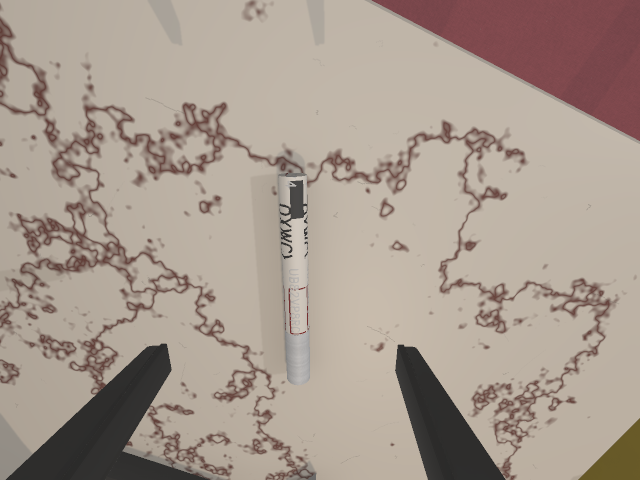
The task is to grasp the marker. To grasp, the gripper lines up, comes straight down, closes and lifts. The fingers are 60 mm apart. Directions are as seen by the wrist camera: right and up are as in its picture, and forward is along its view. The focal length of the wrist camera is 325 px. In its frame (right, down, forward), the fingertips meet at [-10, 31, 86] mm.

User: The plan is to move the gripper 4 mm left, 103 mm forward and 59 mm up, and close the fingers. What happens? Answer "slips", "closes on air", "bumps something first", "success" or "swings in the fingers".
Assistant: success

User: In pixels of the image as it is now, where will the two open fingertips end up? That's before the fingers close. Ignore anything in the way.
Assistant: [244, 192] and [347, 192]

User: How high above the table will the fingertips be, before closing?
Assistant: 3 mm
